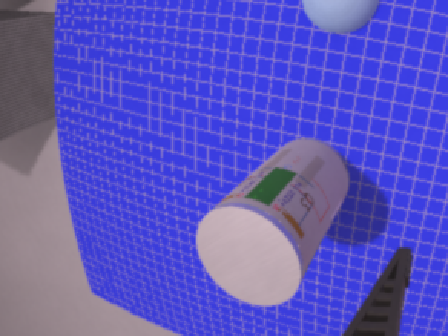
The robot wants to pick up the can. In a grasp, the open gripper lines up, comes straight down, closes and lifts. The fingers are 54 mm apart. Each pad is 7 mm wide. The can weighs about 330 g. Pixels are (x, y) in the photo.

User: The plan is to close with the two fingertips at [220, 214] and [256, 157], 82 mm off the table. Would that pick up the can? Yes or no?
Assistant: No
